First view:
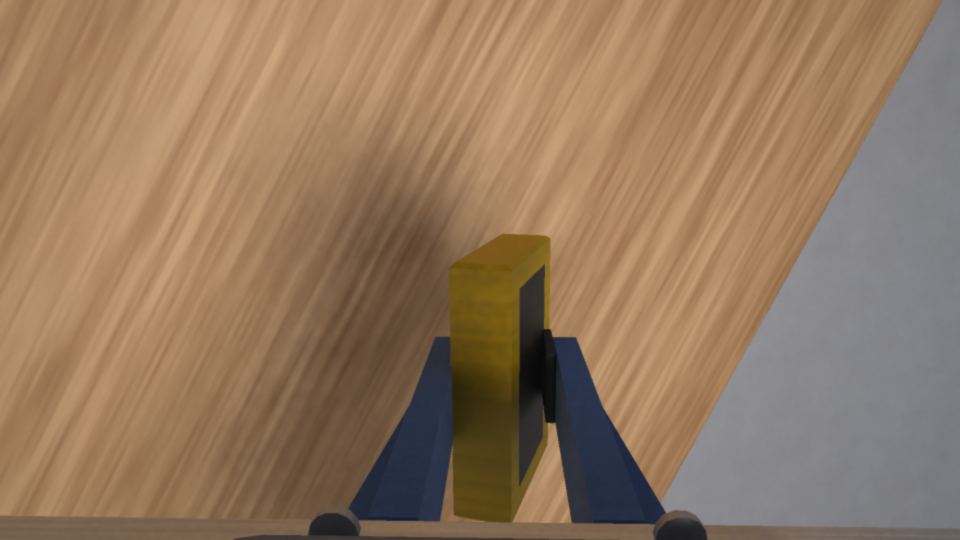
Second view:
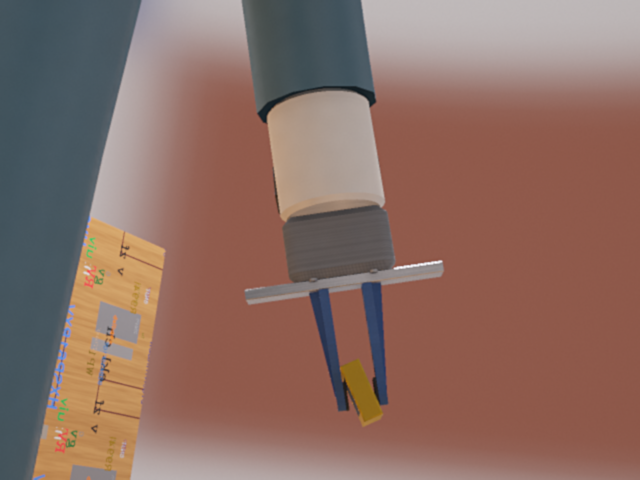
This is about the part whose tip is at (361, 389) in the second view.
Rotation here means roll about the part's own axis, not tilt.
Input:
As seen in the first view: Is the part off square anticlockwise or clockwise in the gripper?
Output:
Clockwise
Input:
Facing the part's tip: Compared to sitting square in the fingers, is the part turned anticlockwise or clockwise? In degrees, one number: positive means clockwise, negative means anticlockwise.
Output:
-15
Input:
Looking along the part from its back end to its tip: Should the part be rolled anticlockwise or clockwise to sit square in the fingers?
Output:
Anticlockwise
